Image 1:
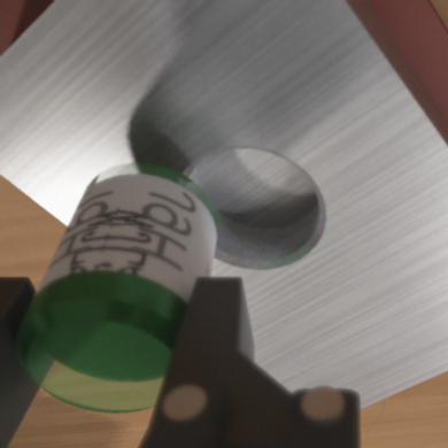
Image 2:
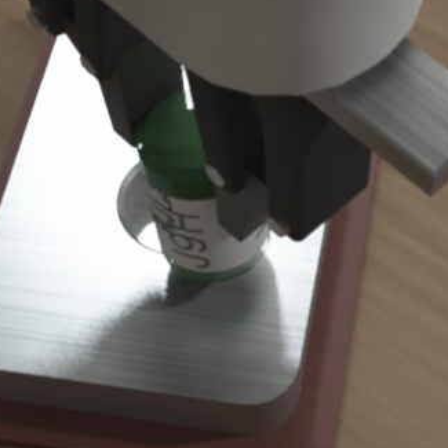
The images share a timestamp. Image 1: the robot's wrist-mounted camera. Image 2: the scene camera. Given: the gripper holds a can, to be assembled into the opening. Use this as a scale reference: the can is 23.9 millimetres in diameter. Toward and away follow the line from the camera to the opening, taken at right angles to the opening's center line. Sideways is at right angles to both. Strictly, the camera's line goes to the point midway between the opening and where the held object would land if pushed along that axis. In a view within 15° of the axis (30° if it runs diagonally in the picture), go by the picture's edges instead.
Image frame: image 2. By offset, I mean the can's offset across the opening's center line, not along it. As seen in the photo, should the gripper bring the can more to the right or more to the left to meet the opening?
It should bring it more to the left.
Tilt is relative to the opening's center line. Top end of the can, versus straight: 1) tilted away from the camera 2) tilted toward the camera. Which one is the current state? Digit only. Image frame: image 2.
1
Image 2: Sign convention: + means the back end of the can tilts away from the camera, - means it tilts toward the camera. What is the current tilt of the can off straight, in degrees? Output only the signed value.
+5.0
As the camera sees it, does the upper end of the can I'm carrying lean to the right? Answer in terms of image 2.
No
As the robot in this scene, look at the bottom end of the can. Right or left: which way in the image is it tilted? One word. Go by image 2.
right
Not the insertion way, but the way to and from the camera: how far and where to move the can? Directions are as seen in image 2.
16.1 mm farther from the camera
